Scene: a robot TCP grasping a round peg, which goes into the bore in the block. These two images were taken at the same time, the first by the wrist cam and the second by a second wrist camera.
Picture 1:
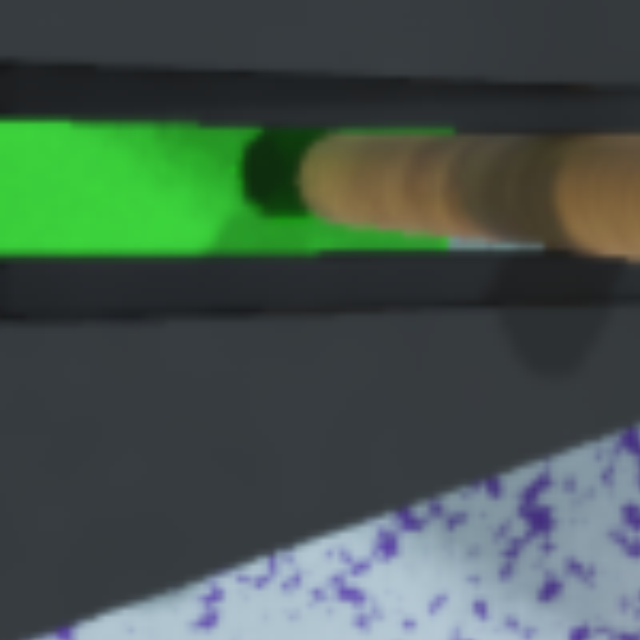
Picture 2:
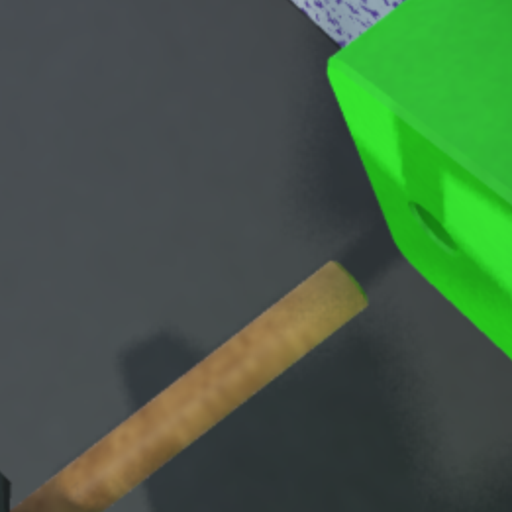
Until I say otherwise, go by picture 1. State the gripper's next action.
Shift the round peg 0.6 mm to the left. Then guide it straight in.
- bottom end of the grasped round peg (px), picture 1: (345, 178)
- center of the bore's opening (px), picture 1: (293, 169)
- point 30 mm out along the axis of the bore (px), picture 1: (468, 178)
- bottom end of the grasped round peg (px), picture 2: (351, 280)
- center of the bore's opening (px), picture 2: (433, 229)
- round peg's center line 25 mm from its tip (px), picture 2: (100, 476)
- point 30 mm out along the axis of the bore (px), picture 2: (130, 464)
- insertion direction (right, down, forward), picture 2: [0.79, -0.61, 0.00]
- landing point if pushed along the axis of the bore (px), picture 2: (426, 222)
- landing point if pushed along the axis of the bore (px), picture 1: (306, 176)
